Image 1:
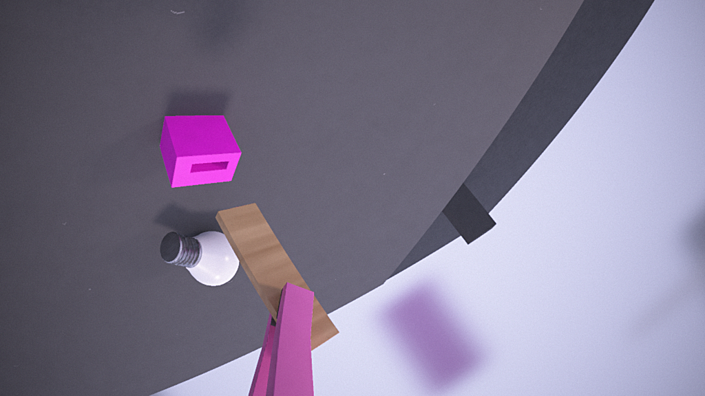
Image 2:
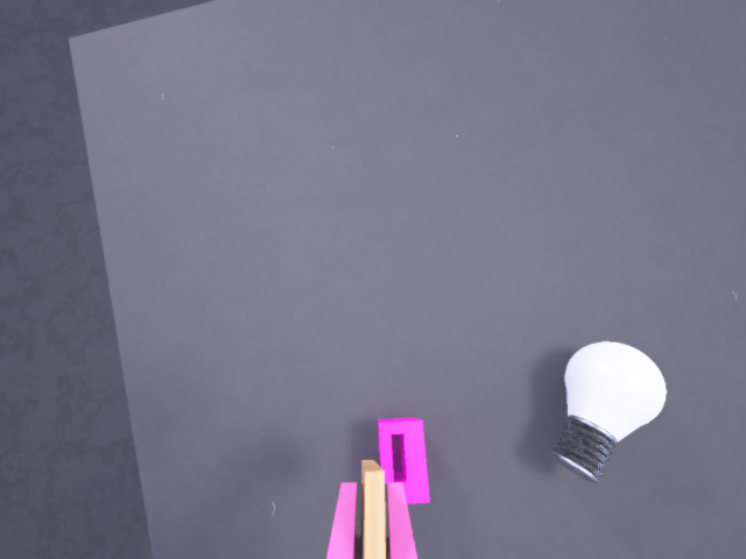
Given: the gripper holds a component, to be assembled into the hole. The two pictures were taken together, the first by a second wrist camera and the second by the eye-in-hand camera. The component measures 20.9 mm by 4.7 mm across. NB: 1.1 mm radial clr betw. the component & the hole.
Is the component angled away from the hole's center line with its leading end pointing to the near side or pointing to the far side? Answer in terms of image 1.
near side
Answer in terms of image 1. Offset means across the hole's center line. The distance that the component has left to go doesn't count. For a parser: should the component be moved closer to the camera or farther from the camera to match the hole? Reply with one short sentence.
It should be moved farther from the camera.
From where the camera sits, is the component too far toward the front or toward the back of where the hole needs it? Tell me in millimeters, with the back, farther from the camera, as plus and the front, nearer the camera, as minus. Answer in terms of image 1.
-16.7 mm
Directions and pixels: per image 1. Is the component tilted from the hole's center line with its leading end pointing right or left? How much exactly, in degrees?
4° left
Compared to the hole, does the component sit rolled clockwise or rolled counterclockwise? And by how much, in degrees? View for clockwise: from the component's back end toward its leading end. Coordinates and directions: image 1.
3° clockwise
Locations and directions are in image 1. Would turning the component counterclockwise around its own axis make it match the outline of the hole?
yes
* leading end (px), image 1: [235, 209]
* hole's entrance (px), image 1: [209, 167]
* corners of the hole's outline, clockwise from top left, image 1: [192, 164], [229, 161], [226, 169], [190, 173]
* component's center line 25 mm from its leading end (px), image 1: [261, 253]
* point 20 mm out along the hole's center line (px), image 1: [220, 193]
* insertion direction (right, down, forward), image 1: [-0.53, -0.75, 0.40]
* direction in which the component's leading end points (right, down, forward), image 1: [-0.58, -0.76, 0.30]
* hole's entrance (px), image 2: [398, 457]
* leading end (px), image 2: [367, 488]
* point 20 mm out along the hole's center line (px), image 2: [401, 463]
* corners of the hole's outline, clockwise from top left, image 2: [391, 434], [403, 433], [407, 481], [393, 482]
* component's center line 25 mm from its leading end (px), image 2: [369, 496]
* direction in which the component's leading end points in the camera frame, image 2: [-0.04, 0.43, 0.90]
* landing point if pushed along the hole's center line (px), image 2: [368, 469]
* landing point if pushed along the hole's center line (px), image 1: [208, 146]
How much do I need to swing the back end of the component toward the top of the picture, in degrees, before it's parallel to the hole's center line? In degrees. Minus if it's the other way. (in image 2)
-6
